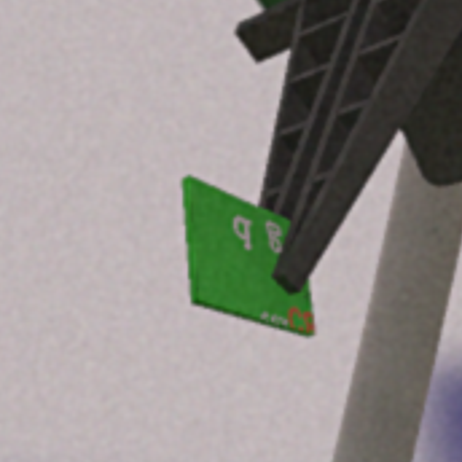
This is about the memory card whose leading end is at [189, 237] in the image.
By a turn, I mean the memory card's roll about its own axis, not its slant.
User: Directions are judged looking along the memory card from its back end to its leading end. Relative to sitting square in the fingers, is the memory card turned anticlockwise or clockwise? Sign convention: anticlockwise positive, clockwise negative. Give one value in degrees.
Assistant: -9
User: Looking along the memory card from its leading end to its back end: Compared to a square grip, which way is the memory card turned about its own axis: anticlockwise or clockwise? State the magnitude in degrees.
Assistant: anticlockwise, 9 degrees
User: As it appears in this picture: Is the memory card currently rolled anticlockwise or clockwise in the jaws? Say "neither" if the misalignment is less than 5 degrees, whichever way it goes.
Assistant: anticlockwise
